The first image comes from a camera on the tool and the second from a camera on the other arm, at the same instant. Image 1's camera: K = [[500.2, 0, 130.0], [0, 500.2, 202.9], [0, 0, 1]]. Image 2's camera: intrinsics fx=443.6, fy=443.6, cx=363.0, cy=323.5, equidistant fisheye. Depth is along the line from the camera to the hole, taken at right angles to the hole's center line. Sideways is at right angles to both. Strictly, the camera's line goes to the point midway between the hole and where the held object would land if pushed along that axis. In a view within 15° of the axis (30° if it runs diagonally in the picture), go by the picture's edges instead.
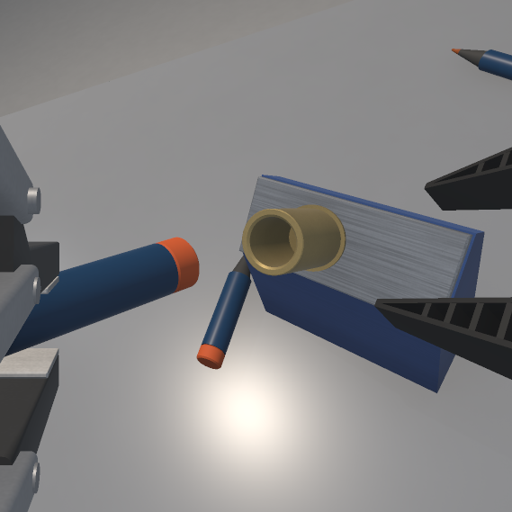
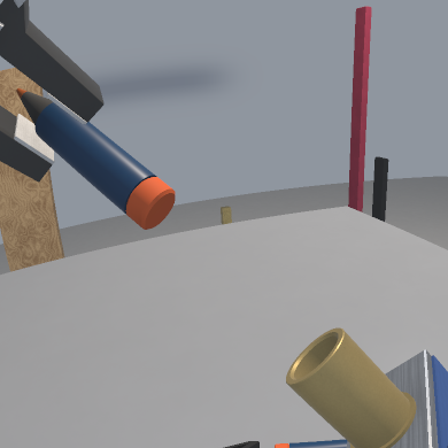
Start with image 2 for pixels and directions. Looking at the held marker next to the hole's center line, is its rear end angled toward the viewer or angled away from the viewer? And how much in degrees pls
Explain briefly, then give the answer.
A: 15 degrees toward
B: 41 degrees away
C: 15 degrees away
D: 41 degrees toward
If it were straight, the held marker would be seen about 99° from end-on
It's seen about 114° from end-on
Its rear end leans 114 - 99 = 15° away from the viewer, so its leading end points toward the viewer
=> C
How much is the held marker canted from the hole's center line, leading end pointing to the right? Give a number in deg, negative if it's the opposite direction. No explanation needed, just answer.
8
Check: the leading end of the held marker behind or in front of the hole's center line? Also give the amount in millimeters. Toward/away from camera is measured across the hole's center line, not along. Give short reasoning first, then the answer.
Image 2: leading end at (160,211), hole at (313,355)
Image 1: leading end at (183,261), hole at (271,242)
Let g be the gap along the axis, d the offset away from image 2's camera, and s the offset to the right in image 2
s ≈ -4.6 mm
In image 2 it looks 72.6 mm out along the axis: 0.95 g + 0.31 d = 72.6
In image 1 it looks 28.6 mm out along the axis: 0.47 g + 0.88 d + 0.11 s = 28.6
Solving: g = 79.5 mm, d = -9.4 mm
=> 9.4 mm in front
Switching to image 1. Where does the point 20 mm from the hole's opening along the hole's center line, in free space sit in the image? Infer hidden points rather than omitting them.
(248,244)
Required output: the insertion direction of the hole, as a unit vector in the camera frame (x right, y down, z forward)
[0.69, 0.01, 0.73]
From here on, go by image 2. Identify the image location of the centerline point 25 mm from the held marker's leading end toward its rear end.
(114,173)
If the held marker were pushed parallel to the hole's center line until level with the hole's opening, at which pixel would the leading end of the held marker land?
(310,369)
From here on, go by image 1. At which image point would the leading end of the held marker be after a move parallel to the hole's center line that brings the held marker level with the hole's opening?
(292,247)
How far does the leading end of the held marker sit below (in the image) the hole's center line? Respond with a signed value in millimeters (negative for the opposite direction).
3.6
